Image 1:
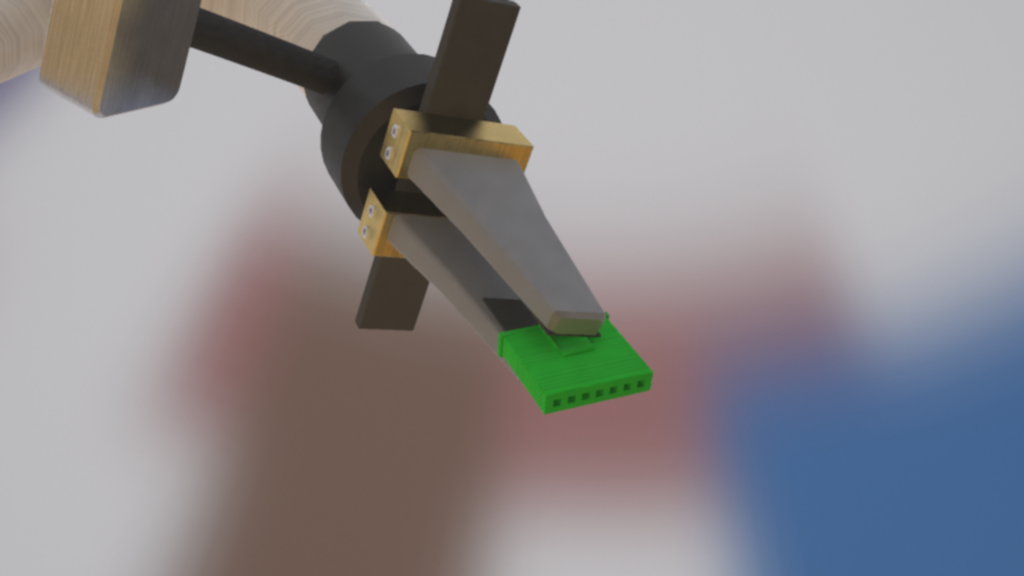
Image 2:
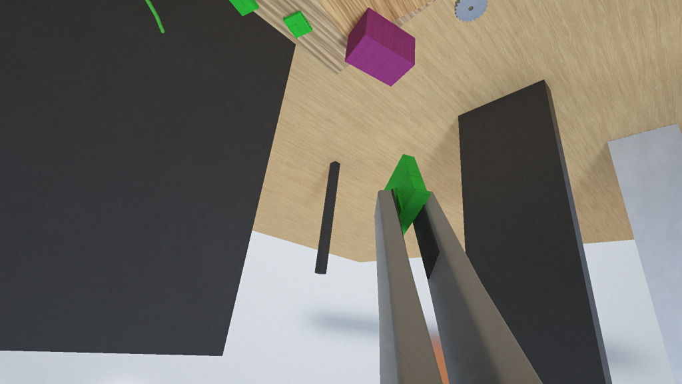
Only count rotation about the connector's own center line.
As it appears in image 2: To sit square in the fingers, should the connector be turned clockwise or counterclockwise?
Counterclockwise

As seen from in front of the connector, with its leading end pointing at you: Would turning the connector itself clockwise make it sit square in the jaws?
Yes

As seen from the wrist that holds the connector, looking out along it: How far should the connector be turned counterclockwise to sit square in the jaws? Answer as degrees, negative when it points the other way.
15

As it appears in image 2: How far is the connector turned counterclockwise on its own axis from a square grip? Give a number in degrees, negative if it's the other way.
-15
